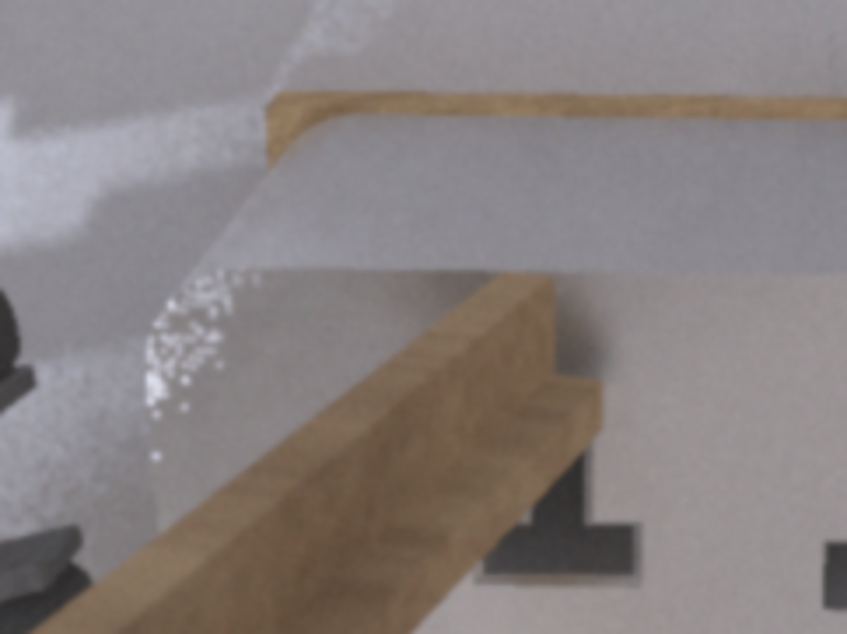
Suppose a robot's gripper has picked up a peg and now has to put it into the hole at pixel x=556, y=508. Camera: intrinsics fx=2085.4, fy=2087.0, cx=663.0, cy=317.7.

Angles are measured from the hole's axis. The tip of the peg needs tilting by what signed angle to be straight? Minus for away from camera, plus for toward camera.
-3°

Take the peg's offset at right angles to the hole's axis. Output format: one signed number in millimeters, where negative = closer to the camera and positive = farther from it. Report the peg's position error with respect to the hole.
-14.6

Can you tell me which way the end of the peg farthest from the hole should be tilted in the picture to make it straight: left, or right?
Right

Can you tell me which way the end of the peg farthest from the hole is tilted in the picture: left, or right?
Left

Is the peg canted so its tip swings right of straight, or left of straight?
Right

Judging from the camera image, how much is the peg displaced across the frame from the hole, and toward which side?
4.6 mm toward the left

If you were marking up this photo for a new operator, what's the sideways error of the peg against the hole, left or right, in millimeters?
Left, 4.6 mm
